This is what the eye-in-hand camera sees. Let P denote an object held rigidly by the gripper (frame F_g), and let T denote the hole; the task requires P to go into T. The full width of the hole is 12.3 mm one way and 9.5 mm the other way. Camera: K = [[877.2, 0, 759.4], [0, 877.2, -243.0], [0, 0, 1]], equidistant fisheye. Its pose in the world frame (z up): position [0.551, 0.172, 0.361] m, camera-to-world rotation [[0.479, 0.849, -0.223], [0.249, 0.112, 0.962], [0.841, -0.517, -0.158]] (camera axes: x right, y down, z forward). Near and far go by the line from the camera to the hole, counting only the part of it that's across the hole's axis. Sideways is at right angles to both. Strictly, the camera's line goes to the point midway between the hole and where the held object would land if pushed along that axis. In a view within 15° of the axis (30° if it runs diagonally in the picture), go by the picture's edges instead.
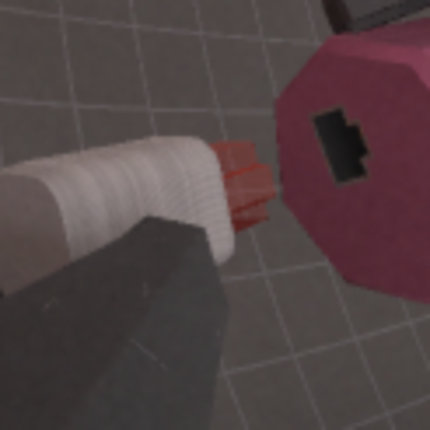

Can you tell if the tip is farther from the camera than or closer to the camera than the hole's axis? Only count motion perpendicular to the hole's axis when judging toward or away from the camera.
Closer
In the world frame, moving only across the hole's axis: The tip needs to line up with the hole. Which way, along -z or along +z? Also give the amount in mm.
-z, 1.8 mm
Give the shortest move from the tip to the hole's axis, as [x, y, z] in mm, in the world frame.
[-0.1, -0.2, -1.8]
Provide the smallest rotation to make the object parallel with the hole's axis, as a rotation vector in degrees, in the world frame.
[11, 0, -1]
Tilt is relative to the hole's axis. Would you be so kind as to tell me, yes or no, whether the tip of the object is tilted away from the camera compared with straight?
Yes
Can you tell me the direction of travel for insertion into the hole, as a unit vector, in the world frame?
[0.00, 1.00, -0.09]
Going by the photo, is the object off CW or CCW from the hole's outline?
It's off 13° CW.
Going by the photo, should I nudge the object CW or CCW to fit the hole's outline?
Nudge it 13° CCW.
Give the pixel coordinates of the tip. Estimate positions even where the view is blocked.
(243, 180)
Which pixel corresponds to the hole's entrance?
(339, 146)
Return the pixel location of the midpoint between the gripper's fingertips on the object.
(110, 238)
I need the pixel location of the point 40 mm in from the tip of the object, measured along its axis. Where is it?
(62, 238)
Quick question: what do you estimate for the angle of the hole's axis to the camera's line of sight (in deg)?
40°
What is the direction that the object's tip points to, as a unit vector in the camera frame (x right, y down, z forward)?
[-0.01, 0.24, 0.97]
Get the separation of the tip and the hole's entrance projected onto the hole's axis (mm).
26.7 mm
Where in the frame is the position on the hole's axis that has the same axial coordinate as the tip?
(236, 182)
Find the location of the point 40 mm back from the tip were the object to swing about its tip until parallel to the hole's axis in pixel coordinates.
(28, 248)
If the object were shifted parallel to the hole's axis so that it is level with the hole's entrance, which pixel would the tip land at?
(346, 143)
